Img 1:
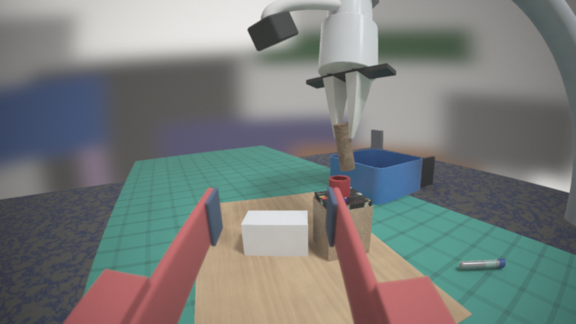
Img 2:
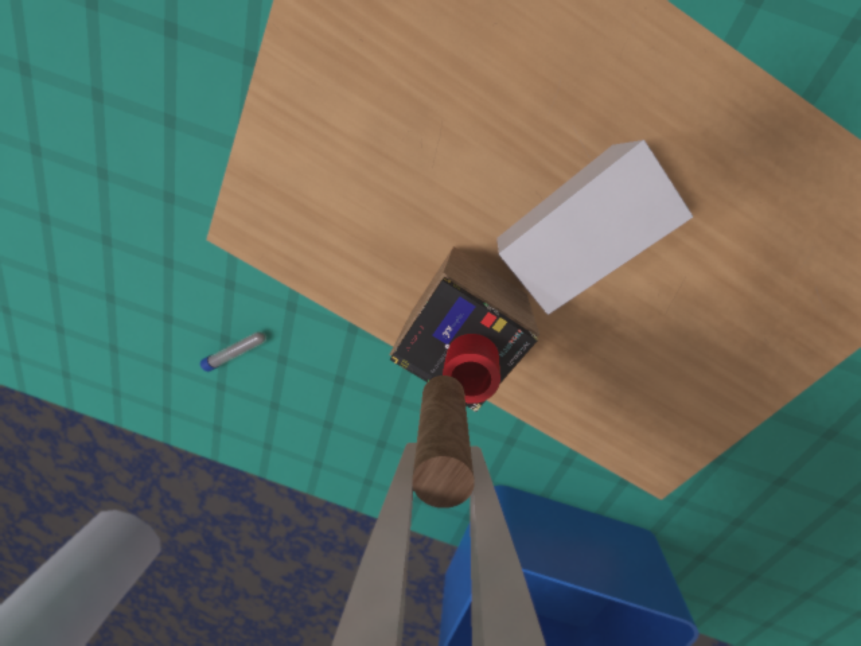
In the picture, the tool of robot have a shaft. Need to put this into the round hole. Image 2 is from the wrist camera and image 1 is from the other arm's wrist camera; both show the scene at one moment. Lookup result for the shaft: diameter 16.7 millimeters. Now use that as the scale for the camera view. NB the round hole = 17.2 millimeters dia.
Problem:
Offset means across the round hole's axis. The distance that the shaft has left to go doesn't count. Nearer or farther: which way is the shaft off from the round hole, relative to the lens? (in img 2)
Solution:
Farther
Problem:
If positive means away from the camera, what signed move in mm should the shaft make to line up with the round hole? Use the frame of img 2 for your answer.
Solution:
-1.2 mm
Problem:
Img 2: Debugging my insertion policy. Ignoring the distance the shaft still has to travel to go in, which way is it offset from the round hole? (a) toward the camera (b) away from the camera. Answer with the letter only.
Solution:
b
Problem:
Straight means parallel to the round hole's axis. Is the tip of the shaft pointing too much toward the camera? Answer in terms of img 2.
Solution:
No
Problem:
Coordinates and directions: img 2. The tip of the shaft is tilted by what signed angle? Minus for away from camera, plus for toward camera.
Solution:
-7.2°
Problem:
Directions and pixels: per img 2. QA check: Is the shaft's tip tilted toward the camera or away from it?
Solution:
The tip is tilted 7.2° away from the camera.
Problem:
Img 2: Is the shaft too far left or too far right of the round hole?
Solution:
left
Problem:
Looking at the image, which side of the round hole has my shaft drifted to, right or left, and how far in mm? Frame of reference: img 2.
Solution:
Left, 10.4 mm
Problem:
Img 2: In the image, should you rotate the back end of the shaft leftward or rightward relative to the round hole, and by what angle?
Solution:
Leftward, 5.3°
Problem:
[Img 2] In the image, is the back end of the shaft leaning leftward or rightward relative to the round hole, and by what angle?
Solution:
Rightward, 5.3°
